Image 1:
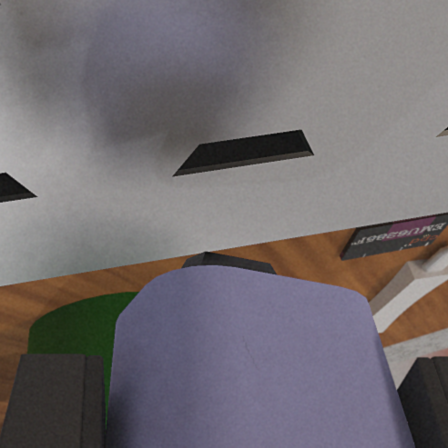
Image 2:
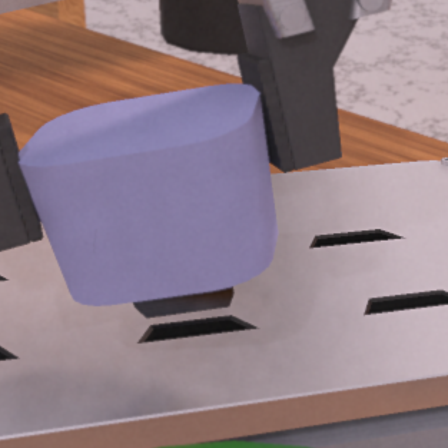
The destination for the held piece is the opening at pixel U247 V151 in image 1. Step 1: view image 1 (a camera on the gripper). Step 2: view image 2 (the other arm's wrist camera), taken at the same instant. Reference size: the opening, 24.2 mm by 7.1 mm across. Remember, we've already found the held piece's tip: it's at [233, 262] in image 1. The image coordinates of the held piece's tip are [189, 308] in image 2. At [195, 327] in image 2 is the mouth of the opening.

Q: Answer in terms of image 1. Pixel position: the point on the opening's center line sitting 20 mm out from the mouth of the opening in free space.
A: [285, 253]

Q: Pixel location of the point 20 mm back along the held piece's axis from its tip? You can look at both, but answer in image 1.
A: [245, 374]

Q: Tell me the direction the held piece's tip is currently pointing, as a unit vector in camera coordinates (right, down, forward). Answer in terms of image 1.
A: [0.00, -0.77, 0.64]

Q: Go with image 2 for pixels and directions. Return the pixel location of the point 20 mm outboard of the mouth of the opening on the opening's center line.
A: [191, 240]

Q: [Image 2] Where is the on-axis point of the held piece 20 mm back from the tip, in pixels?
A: [165, 215]

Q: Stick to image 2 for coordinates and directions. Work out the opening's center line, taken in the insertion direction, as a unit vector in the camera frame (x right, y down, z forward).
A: [-0.01, 0.92, 0.39]

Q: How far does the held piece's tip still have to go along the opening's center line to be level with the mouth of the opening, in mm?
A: 12.1 mm

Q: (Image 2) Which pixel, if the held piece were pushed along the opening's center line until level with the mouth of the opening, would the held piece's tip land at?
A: [192, 363]

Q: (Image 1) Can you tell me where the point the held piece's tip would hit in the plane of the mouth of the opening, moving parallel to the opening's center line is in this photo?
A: [215, 205]

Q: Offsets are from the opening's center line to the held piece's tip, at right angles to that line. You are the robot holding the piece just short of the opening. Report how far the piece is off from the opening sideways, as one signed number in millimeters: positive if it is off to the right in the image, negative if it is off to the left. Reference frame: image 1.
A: -8.5 mm

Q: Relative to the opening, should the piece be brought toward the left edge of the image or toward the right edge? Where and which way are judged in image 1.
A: It should be brought toward the right edge.

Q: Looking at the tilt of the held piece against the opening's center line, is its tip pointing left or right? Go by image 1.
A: Right

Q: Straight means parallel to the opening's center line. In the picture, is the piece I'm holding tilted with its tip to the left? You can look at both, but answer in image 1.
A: No

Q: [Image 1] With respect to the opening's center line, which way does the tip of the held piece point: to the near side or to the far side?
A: Far side

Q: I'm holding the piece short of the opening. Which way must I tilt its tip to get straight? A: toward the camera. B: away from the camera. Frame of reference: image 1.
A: A

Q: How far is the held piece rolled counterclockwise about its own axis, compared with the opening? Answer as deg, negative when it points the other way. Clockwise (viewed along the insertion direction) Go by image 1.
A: -20

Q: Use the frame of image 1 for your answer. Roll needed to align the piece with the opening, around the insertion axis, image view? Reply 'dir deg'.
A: ccw 20

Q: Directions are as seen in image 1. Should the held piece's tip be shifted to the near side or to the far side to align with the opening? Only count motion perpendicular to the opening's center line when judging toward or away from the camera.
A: Near side

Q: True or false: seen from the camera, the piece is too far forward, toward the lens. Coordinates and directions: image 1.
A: False

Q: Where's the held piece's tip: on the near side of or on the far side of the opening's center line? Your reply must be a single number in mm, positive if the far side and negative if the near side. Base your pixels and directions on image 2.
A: -16.9

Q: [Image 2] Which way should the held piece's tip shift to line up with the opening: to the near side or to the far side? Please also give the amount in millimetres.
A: 16.9 mm to the far side
